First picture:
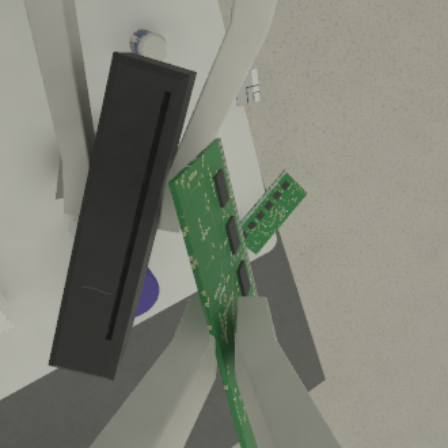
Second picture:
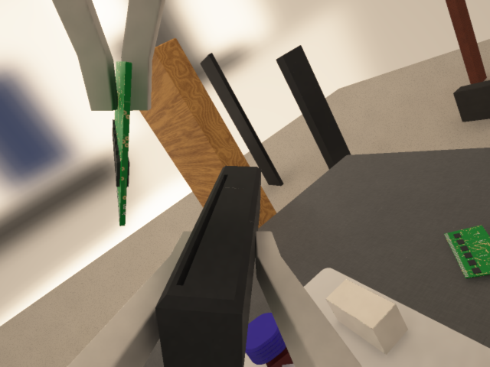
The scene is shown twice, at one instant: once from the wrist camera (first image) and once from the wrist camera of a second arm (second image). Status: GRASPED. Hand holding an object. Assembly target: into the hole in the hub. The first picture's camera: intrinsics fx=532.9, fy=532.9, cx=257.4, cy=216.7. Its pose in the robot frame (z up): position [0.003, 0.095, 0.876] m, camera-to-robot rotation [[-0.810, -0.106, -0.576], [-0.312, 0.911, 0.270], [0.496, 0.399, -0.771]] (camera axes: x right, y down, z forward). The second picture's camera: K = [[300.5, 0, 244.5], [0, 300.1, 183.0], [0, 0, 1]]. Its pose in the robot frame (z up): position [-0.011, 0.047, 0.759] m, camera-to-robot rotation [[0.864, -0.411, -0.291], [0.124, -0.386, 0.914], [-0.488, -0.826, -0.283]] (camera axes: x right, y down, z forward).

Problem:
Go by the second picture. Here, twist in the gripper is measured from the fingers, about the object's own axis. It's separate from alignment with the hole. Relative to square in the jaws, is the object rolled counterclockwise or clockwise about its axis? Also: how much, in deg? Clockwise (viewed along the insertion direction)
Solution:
counterclockwise, 12.2 degrees
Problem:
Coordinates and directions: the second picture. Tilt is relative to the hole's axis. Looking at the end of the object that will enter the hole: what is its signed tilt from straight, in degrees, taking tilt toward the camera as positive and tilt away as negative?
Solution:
2.0°
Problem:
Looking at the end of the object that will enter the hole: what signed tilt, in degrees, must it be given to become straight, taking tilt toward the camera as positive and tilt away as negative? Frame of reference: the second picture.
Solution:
-2.0°
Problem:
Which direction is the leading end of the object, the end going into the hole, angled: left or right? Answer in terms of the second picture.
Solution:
left
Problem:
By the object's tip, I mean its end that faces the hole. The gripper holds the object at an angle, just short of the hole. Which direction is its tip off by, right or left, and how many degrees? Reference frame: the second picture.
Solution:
Left, 10.0 degrees
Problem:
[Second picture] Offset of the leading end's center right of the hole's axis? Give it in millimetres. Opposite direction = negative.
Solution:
-37
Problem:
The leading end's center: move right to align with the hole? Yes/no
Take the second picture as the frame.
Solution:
yes
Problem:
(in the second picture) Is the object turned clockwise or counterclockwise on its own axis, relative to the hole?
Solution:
counterclockwise
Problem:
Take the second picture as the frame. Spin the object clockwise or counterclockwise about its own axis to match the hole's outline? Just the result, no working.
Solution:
clockwise
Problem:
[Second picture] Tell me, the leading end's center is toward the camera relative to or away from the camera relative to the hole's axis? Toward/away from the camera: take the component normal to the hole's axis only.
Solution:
away
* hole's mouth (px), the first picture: [136, 224]
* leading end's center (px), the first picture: [250, 275]
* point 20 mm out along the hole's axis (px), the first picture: [123, 245]
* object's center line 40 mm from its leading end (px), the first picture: [225, 346]
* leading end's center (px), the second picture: [117, 177]
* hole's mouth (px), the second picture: [210, 212]
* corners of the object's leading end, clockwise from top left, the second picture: [113, 151], [116, 152], [124, 222], [119, 223]
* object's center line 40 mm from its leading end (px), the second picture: [120, 80]
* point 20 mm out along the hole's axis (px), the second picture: [208, 168]
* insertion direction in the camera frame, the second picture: [0.00, 0.92, 0.39]
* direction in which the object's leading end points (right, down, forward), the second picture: [-0.16, 0.94, 0.31]
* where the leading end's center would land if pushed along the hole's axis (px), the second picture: [122, 206]
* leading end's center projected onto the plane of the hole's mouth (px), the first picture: [249, 258]
